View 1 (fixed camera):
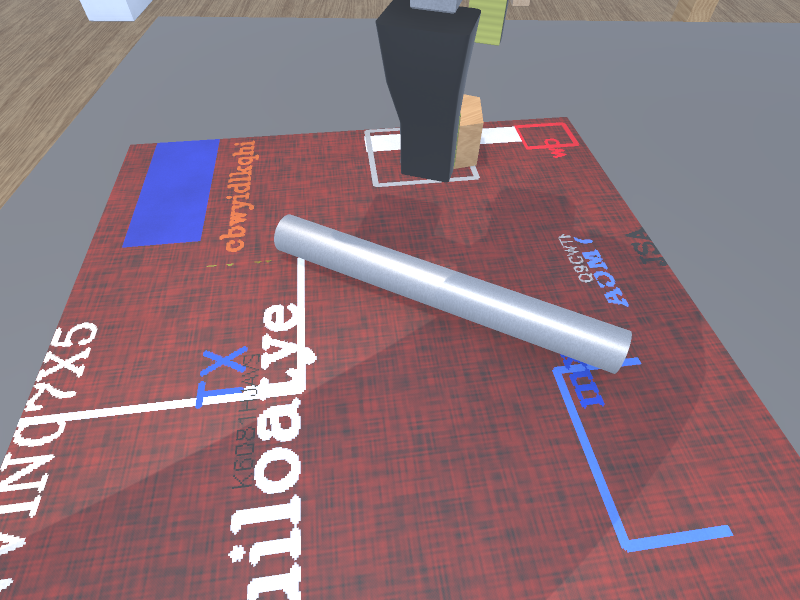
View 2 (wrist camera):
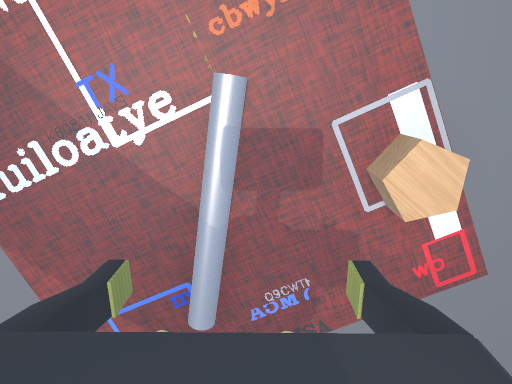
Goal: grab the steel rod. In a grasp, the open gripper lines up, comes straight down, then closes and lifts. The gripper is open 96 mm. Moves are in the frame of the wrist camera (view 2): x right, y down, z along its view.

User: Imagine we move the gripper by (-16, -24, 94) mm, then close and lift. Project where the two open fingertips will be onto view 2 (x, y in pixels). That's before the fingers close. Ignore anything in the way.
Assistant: (158, 210) and (288, 210)

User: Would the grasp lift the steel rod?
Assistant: Yes

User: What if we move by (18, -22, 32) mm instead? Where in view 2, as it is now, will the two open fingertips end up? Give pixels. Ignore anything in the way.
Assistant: (187, 220) and (363, 220)

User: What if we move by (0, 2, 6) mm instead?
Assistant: (136, 277) and (343, 278)
